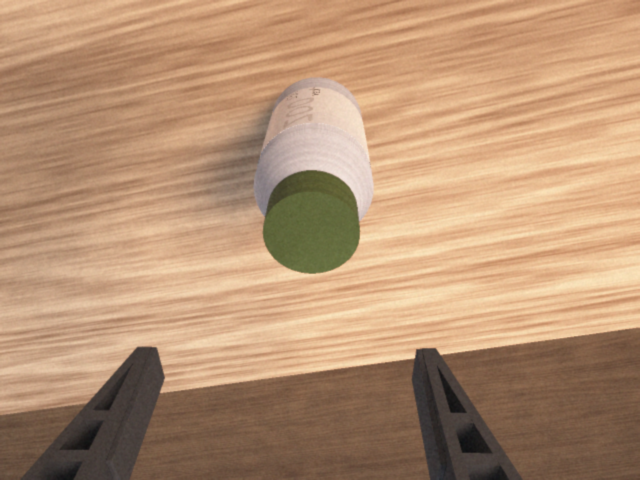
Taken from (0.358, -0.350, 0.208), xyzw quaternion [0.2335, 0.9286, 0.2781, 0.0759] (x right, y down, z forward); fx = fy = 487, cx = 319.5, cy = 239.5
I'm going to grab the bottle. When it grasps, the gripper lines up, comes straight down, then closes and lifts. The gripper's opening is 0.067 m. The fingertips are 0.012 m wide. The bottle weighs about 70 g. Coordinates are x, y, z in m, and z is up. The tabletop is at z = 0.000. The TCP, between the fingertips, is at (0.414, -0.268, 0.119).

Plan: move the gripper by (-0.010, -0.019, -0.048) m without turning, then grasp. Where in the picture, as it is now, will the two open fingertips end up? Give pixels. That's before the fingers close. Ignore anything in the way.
(190, 203) and (397, 204)

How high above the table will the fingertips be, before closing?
0.070 m

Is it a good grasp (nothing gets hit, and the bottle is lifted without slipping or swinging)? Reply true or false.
true
